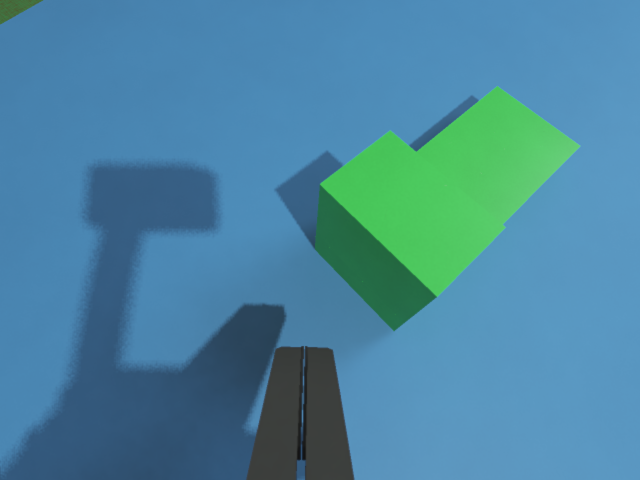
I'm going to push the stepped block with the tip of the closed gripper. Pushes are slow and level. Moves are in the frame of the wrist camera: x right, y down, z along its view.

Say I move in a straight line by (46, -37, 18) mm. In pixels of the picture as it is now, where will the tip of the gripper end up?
(447, 223)

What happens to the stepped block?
It slides, and turns counterclockwise by about 10° (seen from above).
